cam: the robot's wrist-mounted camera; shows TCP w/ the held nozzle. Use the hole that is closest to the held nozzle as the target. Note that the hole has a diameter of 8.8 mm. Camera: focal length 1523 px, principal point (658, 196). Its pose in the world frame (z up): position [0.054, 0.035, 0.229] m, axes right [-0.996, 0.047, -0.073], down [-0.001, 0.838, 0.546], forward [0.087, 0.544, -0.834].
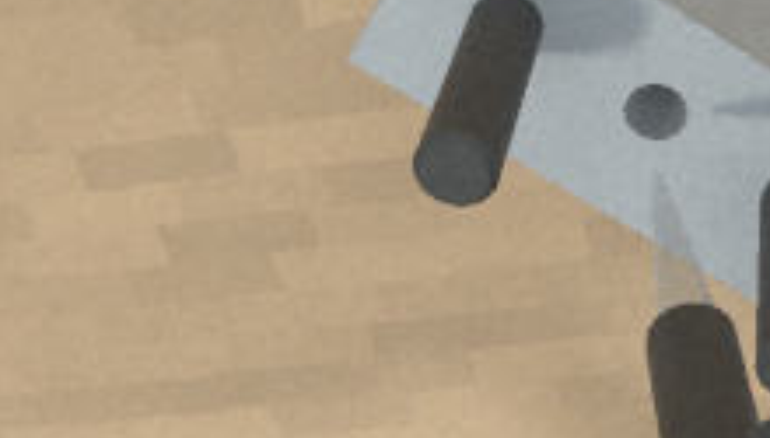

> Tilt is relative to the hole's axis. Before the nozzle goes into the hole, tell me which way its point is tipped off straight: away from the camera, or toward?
Away

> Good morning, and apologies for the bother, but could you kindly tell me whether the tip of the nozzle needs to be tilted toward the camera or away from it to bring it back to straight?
Toward

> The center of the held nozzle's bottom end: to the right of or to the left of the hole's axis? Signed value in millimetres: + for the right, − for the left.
1

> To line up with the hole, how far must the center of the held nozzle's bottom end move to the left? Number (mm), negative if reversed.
1

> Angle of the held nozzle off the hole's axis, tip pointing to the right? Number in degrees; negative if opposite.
-9

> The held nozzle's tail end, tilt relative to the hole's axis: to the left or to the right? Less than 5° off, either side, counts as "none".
Right

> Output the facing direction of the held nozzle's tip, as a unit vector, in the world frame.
[0.17, 0.05, -0.98]

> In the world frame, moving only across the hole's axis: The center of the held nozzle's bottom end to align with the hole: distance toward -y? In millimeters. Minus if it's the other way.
-1

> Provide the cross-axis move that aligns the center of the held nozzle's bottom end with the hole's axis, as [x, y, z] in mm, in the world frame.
[1.5, 0.5, 0.0]

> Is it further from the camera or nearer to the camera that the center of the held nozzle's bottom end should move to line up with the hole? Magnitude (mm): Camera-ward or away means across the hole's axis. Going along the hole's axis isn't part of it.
Further, 1 mm

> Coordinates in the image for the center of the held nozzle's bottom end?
(657, 175)

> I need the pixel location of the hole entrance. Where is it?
(655, 112)

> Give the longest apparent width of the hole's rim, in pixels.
64 px

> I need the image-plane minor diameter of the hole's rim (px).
55 px

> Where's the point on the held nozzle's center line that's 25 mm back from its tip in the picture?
(679, 281)

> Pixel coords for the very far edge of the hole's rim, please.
(651, 139)

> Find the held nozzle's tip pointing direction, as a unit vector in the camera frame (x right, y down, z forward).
[-0.10, -0.49, 0.87]

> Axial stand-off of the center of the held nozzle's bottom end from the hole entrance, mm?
17 mm

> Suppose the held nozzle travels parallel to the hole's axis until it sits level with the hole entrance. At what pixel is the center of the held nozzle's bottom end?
(666, 109)

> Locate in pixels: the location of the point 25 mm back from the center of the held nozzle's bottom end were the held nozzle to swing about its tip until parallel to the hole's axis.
(641, 293)

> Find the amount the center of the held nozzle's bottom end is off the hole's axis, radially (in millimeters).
2 mm
